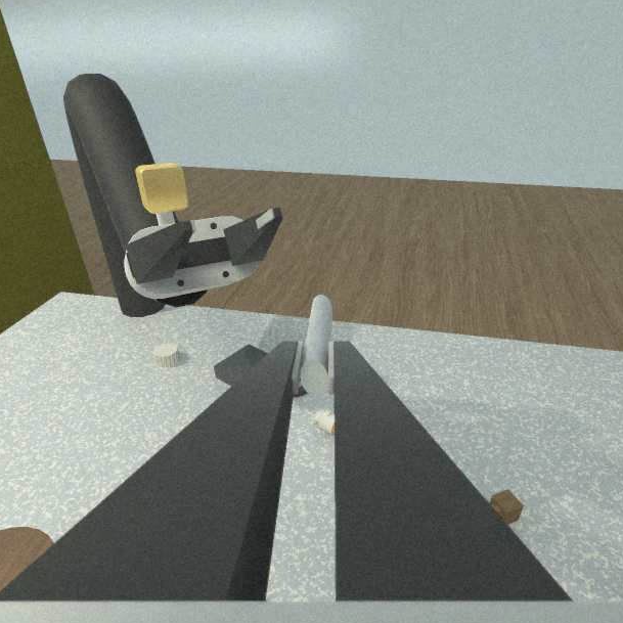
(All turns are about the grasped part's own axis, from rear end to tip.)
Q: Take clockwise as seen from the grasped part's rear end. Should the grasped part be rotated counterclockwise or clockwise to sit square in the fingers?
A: Clockwise
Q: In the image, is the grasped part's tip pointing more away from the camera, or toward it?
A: Away
